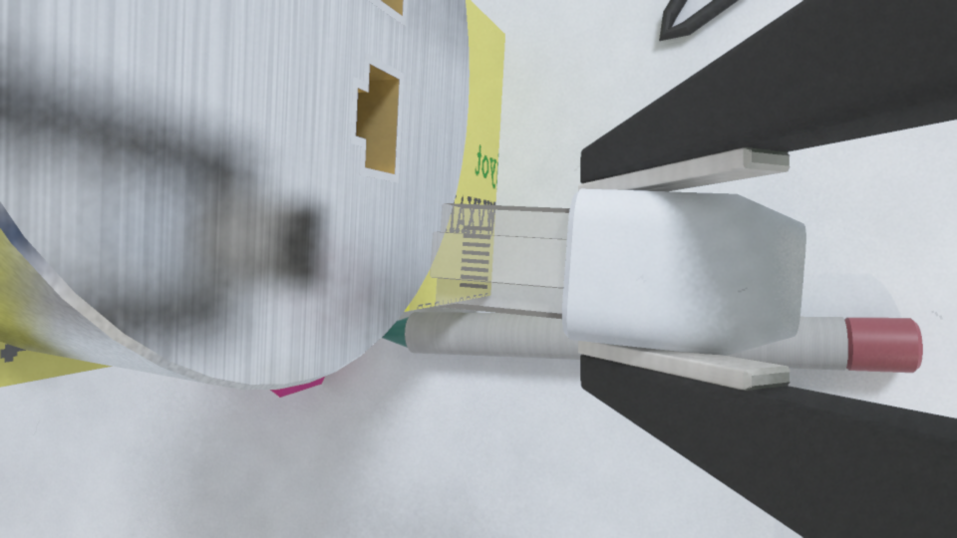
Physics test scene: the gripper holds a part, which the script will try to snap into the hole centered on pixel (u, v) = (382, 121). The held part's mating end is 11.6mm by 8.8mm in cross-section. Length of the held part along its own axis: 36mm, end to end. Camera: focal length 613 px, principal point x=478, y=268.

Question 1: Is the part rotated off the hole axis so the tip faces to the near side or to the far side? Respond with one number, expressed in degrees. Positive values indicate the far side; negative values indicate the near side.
-4

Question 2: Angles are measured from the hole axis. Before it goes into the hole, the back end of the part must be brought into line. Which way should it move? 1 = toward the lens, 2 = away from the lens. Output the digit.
1

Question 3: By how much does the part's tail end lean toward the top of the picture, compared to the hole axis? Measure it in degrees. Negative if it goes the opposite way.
-1

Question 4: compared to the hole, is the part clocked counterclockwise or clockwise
clockwise

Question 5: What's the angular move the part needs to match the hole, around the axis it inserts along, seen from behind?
2 degrees counterclockwise

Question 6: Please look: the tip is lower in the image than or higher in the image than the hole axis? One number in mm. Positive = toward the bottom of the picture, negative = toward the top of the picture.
15.7
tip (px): x=448, y=255
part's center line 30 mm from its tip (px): x=723, y=274
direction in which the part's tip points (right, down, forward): [-0.95, -0.07, 0.31]
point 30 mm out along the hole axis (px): x=632, y=116
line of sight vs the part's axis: 69°
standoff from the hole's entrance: 10.0 mm
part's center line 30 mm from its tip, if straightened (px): x=724, y=274
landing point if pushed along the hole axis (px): x=374, y=250
